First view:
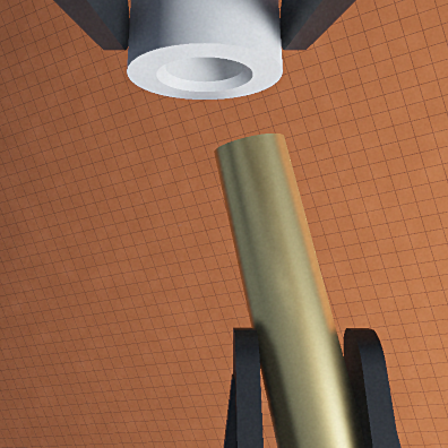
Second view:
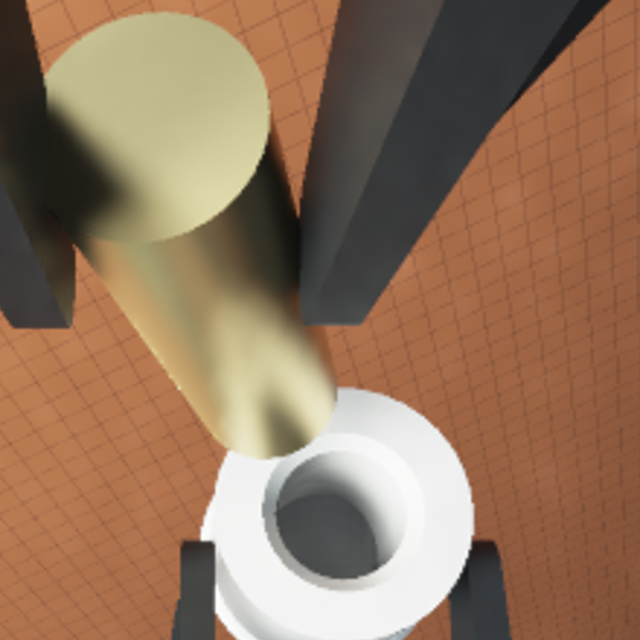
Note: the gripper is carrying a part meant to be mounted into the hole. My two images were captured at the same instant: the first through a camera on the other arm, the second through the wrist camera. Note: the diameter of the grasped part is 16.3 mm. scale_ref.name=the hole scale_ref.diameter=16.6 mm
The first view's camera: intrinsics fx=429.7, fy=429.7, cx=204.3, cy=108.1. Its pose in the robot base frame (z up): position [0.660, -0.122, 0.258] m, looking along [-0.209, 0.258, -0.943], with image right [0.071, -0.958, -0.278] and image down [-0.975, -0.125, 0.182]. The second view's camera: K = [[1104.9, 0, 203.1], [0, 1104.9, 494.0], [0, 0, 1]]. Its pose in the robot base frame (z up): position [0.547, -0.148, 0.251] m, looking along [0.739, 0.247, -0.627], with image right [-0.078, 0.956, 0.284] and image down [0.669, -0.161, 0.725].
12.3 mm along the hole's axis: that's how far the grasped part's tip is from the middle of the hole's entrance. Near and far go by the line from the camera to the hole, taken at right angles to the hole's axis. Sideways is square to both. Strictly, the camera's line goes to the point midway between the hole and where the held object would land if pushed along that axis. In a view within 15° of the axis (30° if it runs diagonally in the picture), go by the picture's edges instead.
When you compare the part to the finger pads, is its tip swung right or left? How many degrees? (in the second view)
right, 11.5°
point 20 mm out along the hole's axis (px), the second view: x=368, y=470
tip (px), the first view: x=248, y=144
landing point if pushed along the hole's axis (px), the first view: x=247, y=93
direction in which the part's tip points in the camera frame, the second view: [0.19, 0.20, 0.96]
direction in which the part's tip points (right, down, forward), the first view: [-0.20, -0.93, 0.31]
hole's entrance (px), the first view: x=204, y=76
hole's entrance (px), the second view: x=343, y=511
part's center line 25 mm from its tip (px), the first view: x=276, y=258
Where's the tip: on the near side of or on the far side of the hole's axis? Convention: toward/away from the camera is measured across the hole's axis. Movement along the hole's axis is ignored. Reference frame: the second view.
far side
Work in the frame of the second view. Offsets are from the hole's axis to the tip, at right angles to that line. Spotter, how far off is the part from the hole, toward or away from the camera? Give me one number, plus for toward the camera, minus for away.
-7 mm
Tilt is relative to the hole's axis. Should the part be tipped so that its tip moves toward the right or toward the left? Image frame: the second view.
Its tip should move toward the left.
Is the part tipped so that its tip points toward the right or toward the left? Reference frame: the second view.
Its tip points toward the right.
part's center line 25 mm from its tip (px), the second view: x=231, y=313
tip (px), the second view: x=267, y=390
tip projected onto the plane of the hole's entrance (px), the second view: x=260, y=422
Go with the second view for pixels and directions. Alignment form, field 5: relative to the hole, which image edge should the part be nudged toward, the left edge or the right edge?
Right edge
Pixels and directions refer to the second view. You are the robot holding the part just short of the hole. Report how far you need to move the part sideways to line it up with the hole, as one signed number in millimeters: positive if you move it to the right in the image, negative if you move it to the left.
+14 mm
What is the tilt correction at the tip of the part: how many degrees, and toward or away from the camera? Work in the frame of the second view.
5.7° toward the camera
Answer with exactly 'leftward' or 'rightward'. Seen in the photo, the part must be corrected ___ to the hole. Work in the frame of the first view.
leftward
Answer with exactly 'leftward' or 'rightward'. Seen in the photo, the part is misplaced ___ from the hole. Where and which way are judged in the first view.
rightward
